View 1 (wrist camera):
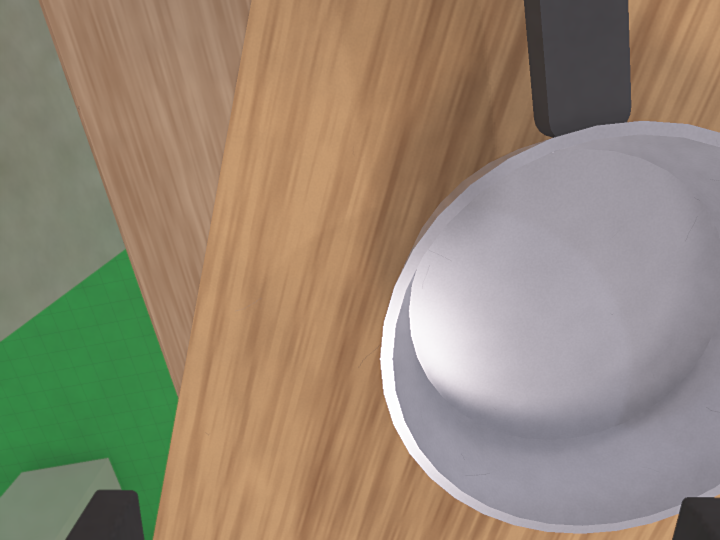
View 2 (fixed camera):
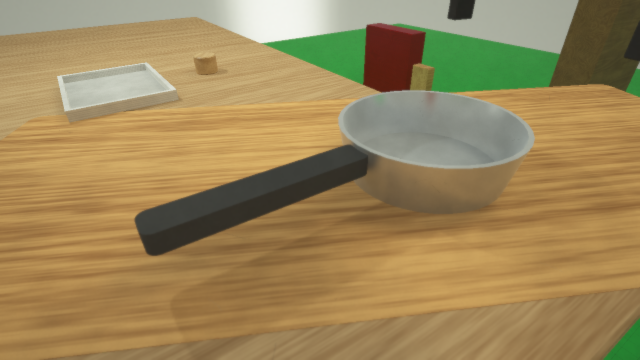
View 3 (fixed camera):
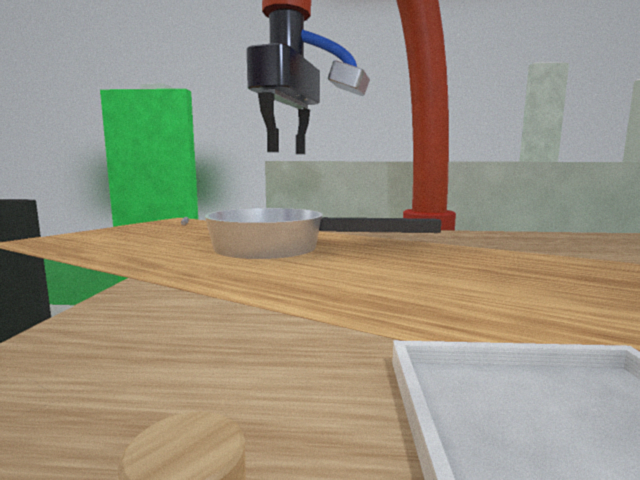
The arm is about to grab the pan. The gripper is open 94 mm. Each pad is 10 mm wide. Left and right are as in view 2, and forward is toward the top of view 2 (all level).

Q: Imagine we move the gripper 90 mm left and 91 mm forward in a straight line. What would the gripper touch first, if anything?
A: Nothing
